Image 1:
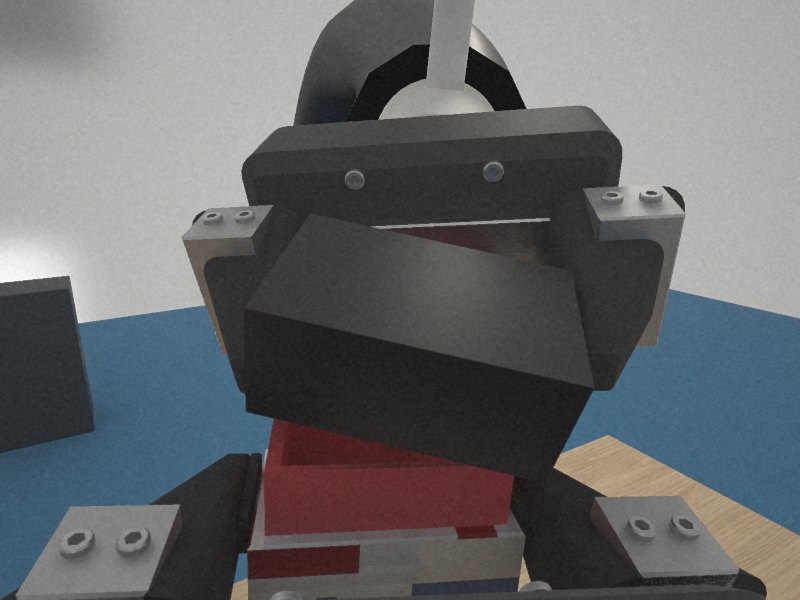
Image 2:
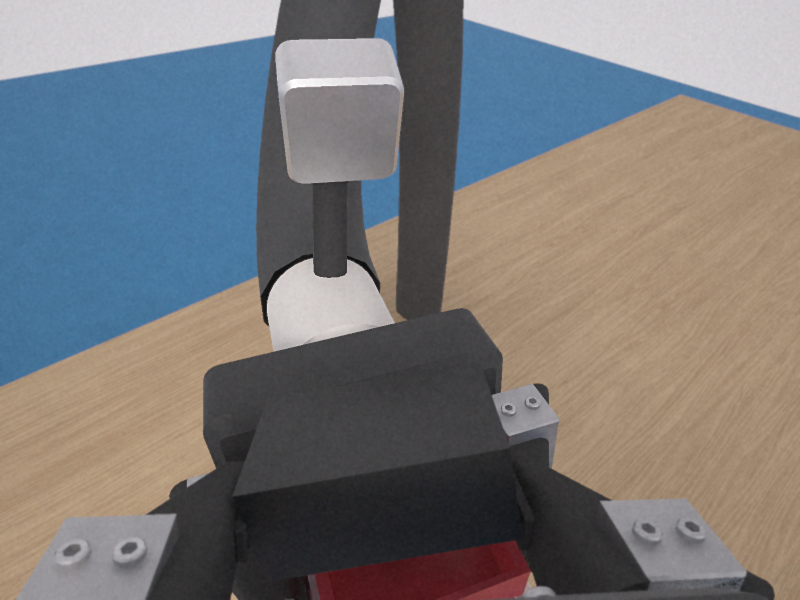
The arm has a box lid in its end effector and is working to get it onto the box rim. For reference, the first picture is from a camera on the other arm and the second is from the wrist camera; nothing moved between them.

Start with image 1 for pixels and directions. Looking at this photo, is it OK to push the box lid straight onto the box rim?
No. Swing the box lid's rear end 6° left and 20° farther from the camera, pivoting on its leading end. Twist it 15° counterclockwise, as seen from its rear end. Move the box lid 4.0 mm left and 5.3 mm farther from the camera. Then push it straight on.
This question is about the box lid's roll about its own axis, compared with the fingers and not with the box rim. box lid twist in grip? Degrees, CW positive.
+5°
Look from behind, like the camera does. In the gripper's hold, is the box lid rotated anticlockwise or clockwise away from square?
It's rotated clockwise by 5 degrees.
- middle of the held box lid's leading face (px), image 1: [407, 382]
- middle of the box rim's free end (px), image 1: [385, 429]
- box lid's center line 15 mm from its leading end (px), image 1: [421, 323]
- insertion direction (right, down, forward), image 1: [-0.06, 0.96, 0.27]
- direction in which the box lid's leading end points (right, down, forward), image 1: [-0.16, 0.80, 0.58]
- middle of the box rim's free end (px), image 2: [413, 548]
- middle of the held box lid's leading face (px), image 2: [392, 501]
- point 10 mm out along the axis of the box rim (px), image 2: [413, 528]
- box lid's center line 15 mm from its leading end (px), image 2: [379, 450]
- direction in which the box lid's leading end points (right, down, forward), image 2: [0.19, 0.91, 0.38]
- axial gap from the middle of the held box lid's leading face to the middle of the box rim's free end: 13.8 mm
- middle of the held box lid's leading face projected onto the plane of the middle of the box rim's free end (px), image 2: [393, 529]
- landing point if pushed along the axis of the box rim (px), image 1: [403, 444]
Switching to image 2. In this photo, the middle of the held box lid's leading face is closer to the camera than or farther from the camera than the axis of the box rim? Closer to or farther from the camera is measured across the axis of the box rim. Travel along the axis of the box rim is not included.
farther
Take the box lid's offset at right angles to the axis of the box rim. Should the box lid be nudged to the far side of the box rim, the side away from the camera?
No
